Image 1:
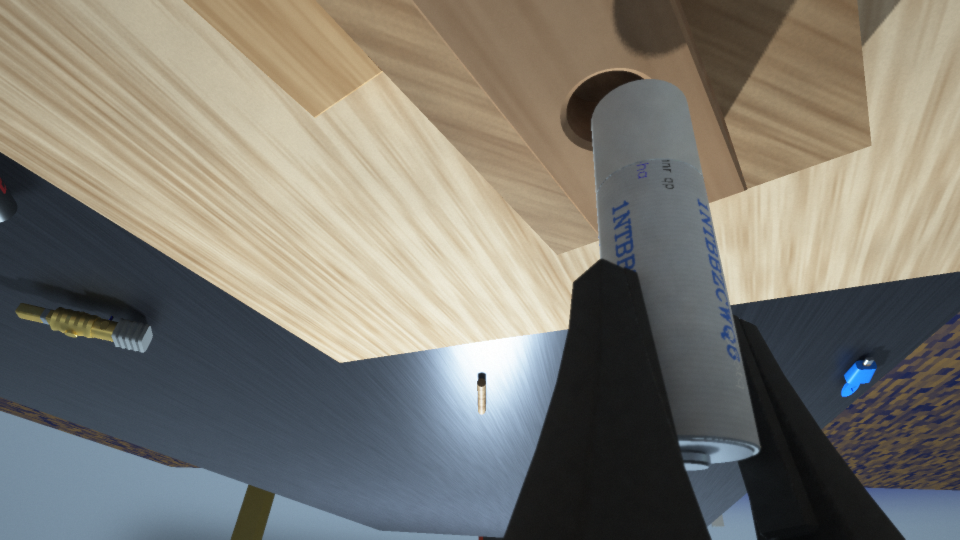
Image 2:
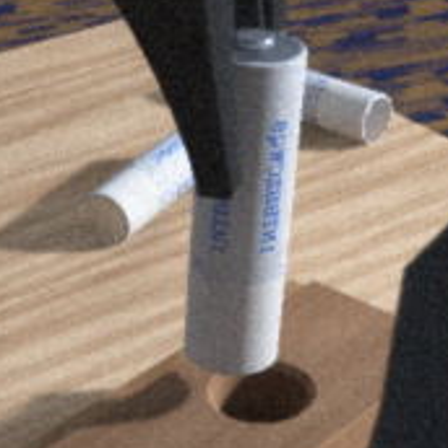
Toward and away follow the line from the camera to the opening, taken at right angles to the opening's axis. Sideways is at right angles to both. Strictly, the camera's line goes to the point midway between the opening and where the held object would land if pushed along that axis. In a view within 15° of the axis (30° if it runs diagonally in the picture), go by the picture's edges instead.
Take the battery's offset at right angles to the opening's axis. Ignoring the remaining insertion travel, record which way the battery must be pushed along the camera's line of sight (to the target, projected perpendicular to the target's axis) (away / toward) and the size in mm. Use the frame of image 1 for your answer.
Away, 3.0 mm
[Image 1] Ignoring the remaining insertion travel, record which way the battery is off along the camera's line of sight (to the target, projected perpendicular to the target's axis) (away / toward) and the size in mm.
Toward, 3.0 mm
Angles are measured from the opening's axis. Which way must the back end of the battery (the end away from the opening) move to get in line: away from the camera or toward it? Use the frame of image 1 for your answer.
Toward it
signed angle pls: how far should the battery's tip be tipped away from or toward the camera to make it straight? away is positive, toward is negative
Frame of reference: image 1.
+4.4°
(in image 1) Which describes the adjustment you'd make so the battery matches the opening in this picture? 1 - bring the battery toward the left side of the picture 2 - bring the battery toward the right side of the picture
1
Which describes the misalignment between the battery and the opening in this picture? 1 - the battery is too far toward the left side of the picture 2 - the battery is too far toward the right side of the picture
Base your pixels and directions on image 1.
2
